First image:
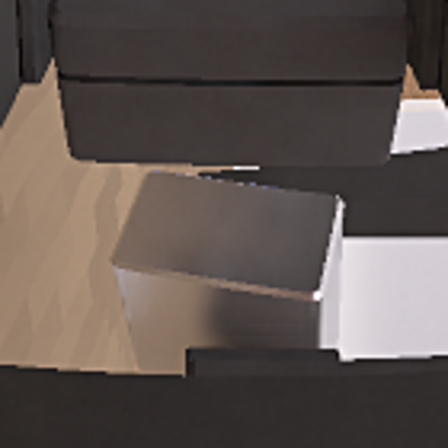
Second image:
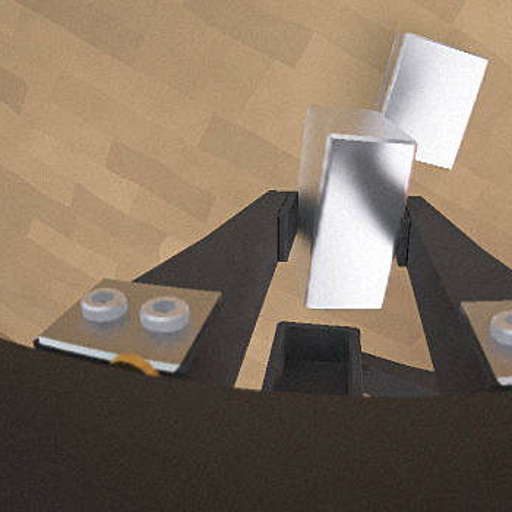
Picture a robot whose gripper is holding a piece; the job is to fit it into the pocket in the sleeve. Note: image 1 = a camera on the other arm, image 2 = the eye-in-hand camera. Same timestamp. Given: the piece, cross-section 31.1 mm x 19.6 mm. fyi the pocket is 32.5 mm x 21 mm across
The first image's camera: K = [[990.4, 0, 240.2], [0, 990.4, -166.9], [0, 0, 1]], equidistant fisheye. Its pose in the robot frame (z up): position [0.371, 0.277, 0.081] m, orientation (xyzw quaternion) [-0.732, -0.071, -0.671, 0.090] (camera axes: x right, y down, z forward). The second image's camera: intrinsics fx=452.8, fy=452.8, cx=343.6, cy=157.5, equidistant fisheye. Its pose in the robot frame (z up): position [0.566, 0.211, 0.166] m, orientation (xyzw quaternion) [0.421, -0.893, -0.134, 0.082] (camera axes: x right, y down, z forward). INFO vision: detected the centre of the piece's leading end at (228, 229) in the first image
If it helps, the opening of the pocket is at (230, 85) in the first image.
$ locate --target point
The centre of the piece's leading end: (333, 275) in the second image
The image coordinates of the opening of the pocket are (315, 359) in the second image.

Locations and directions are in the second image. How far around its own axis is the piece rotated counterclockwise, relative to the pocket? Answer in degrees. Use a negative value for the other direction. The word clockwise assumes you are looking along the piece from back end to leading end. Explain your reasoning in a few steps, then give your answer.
Across its leading end, its midline runs from (298, 275) to (366, 276)
Matched to the pocket, that would run from (298, 270) to (367, 280)
So it's rolled about 13° counterclockwise
Answer: 13
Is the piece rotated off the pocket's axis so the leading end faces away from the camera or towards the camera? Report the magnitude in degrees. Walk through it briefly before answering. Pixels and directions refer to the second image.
If it were straight, the piece would be seen about 62° from end-on
It's seen about 59° from end-on
Its back end leans 62 - 59 = 3° towards the camera, so its leading end points away from the camera
Answer: away, 3°
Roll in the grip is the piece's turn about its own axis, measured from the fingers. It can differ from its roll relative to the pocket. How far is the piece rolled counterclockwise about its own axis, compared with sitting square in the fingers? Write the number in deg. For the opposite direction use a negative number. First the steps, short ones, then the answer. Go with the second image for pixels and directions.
Across its leading end, its midline runs from (298, 275) to (366, 276)
Square in the fingers, that would run from (298, 270) to (367, 280)
So it's rolled about 13° counterclockwise
Answer: 13
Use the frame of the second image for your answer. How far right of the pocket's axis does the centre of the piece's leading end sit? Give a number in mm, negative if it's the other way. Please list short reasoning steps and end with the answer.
Leading end at (333, 275), pocket at (315, 359)
Gap along the axis ≈ 28.3 mm
Pushed straight in, it lands at (326, 360)
Its miss has a component of 10.7 px right
Scale that way ≈ 3.48 px/mm
Offset = 10.7 / 3.48 = 3.1 mm
Answer: 3.1
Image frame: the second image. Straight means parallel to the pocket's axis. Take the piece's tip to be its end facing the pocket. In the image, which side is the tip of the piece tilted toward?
Left
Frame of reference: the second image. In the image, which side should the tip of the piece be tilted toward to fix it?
Right
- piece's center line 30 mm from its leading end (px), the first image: (239, 335)
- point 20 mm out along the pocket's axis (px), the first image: (229, 179)
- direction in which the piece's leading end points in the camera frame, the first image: [-0.05, -0.87, -0.49]
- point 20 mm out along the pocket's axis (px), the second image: (319, 301)
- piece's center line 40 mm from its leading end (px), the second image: (356, 126)
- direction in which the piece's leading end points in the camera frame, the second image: [-0.14, 0.95, 0.28]
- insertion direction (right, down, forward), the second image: [-0.08, 0.97, 0.22]
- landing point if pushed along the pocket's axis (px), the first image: (230, 103)
